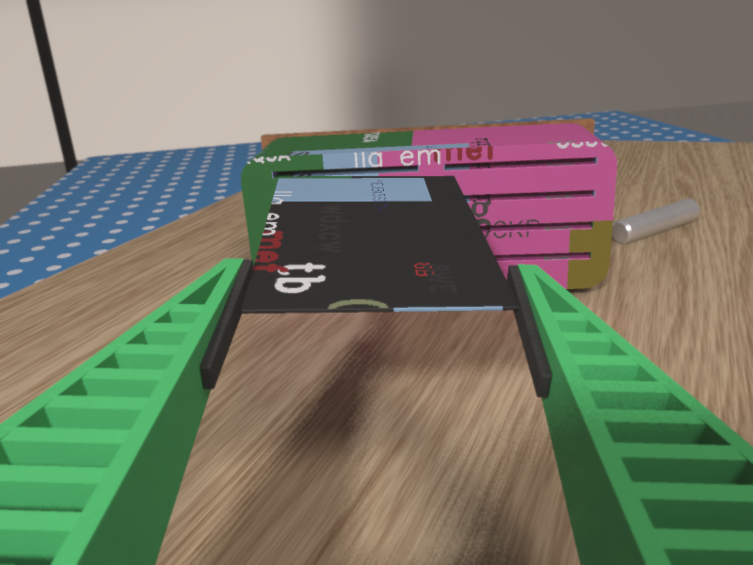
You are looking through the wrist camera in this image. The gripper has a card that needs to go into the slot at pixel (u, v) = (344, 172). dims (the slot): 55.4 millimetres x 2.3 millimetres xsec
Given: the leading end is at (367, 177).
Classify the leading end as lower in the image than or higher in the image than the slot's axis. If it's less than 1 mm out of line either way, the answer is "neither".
Higher

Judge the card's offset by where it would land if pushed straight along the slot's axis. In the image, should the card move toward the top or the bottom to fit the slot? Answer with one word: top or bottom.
bottom

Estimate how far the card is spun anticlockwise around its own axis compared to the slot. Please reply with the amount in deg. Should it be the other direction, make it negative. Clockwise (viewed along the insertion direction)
-4

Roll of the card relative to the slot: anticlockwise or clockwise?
Clockwise

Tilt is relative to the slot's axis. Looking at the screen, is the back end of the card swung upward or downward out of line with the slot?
downward

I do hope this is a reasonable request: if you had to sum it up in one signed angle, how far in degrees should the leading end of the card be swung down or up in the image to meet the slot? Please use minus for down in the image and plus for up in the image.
-4°

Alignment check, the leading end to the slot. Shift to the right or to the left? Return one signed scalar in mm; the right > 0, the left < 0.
-12.5

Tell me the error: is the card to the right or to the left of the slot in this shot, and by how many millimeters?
To the right, 12.5 millimeters

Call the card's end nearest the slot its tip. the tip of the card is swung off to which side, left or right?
left

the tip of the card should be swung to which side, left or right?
right
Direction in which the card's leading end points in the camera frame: [-0.05, -0.44, 0.90]

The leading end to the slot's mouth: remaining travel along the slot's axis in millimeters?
Hard to tell when looking along the axis: probably 40 to 67 mm. A look from the side would help.
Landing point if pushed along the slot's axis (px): (377, 148)
